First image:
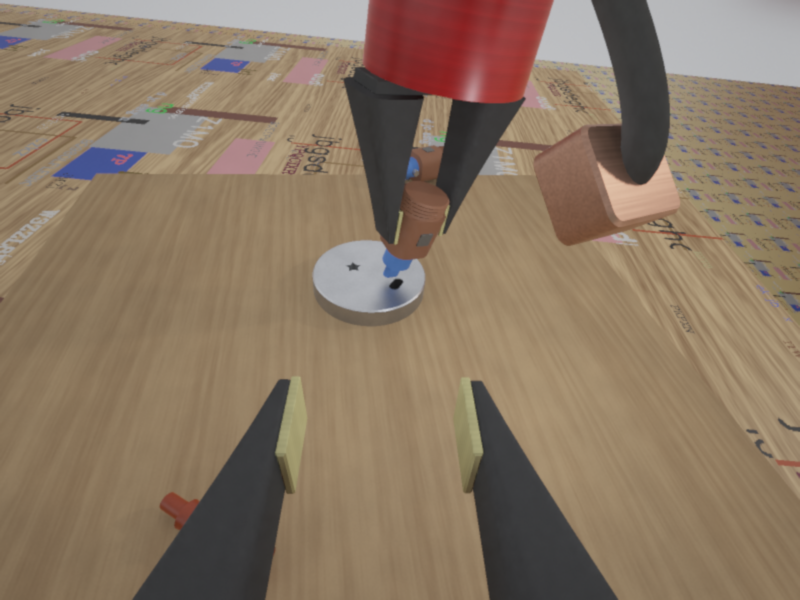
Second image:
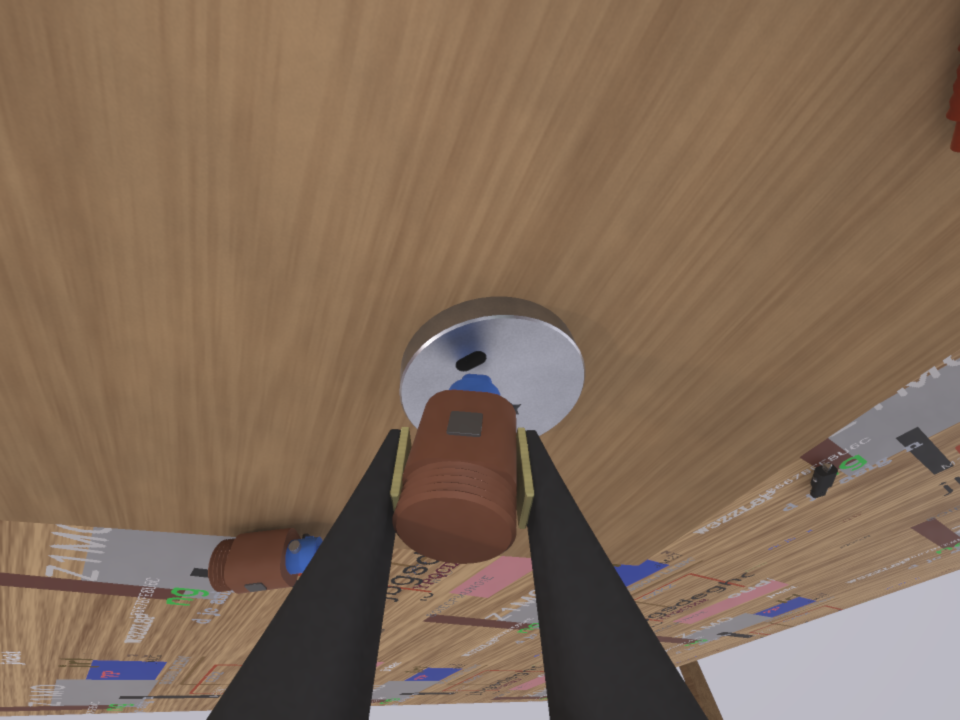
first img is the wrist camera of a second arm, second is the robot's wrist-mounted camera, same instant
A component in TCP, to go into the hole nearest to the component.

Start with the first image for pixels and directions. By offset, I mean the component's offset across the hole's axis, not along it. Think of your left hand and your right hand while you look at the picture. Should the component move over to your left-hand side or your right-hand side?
It should move over to the right-hand side.
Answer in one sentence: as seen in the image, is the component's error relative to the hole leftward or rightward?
Its error is leftward.
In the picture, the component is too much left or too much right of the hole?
Too much left
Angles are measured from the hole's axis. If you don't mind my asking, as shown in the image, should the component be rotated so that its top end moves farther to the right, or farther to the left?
Its top end should move 15.1° farther to the left.
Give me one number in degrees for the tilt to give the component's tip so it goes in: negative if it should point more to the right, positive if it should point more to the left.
-15.1°
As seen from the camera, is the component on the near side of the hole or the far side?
far
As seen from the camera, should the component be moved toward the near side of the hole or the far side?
near
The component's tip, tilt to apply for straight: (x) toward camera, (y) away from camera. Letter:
x
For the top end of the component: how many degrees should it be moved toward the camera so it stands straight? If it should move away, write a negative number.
-1.6°
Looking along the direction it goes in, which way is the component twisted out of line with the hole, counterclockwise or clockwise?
It's twisted 32.2° clockwise out of line.
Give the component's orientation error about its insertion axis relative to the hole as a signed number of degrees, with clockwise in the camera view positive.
32.2°
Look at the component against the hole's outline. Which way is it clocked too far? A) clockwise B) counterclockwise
A
